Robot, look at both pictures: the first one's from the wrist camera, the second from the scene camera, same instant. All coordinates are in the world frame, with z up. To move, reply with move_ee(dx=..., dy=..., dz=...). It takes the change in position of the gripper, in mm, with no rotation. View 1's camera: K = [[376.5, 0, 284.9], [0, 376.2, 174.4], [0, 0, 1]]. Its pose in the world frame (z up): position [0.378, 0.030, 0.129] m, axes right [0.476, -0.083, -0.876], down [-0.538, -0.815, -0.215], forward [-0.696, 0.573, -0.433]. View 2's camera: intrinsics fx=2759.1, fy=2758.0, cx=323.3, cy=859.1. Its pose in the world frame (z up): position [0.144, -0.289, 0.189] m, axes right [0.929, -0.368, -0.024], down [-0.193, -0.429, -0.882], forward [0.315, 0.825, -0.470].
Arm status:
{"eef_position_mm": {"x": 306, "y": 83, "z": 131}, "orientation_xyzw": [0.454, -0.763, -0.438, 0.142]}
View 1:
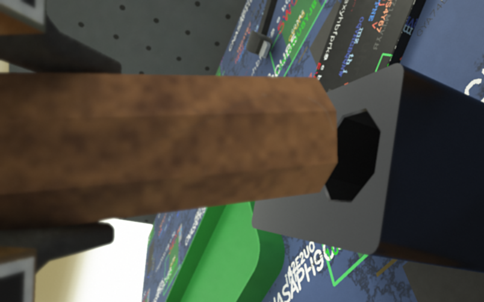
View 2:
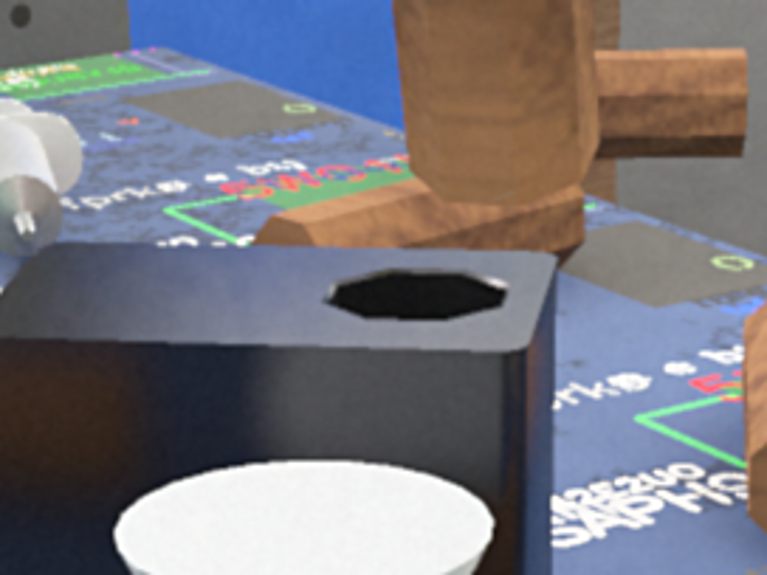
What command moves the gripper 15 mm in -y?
move_ee(dx=0, dy=-15, dz=0)
